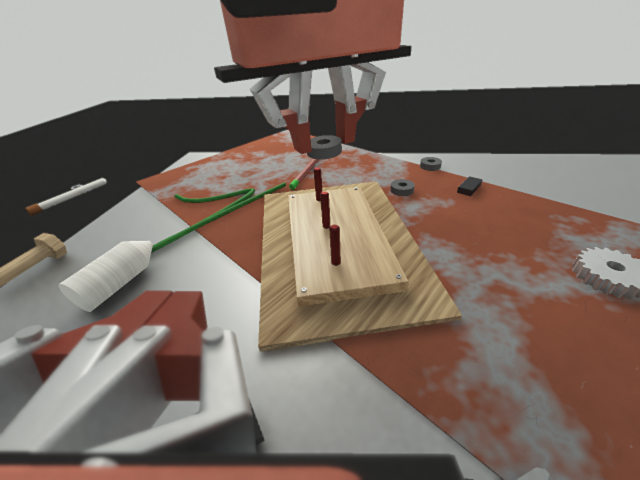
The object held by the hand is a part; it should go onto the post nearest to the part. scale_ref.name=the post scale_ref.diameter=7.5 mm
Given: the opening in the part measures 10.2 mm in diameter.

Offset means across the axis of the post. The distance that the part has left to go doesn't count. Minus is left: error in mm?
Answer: 2 mm

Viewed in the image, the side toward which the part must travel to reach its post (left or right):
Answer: Left

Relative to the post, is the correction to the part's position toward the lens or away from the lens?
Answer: Away from the lens

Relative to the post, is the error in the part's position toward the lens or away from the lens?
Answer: Toward the lens
